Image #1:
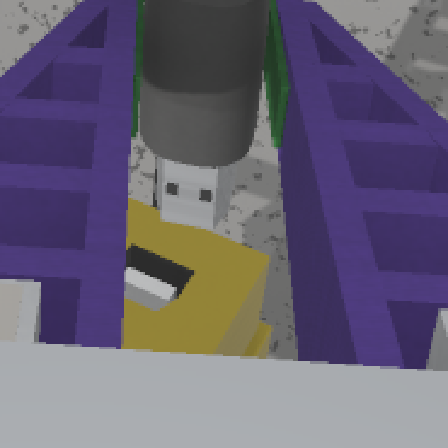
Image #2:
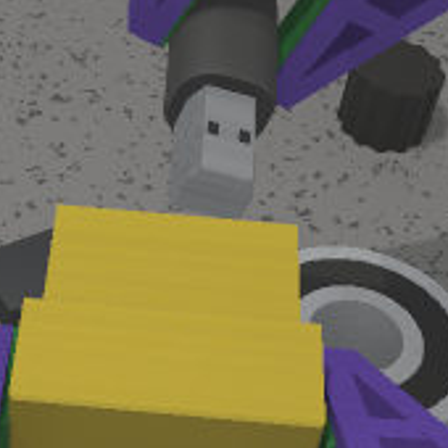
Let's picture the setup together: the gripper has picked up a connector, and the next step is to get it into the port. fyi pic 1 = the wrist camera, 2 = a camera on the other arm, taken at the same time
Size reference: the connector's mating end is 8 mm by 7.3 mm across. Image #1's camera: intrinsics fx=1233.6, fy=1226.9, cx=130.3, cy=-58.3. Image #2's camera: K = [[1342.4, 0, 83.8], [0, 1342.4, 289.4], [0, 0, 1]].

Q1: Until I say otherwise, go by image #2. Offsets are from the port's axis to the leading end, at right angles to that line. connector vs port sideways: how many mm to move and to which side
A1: 4.3 mm, left
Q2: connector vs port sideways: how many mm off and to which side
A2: 4.3 mm, right
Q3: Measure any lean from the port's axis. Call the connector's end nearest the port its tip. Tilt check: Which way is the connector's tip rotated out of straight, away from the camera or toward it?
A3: The tip is rotated 6.5° away from the camera.
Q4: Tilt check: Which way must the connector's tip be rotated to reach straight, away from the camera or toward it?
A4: The tip must be rotated 6.5° toward the camera.
